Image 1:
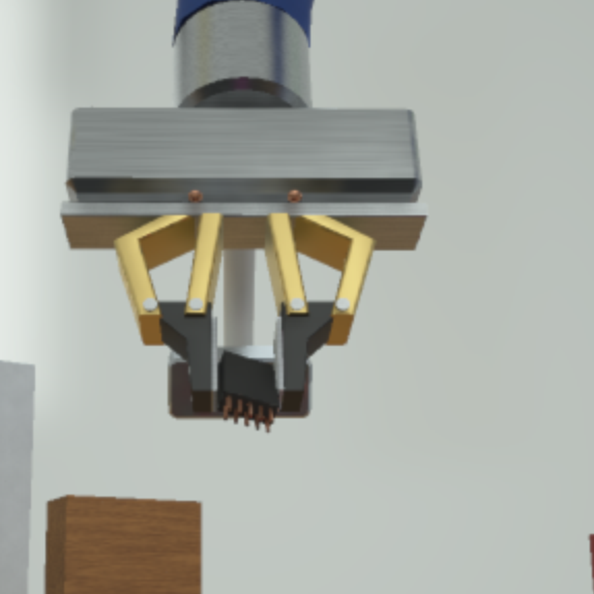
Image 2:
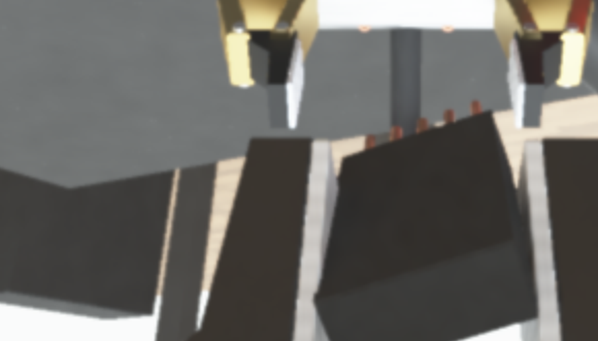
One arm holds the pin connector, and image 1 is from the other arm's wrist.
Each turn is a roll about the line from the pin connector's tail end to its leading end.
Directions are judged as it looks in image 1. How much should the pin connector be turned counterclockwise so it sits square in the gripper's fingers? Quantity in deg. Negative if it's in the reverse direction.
19
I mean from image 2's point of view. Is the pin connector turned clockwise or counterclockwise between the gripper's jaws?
counterclockwise
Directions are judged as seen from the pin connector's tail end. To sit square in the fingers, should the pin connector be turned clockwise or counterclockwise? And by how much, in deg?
clockwise, 19 degrees
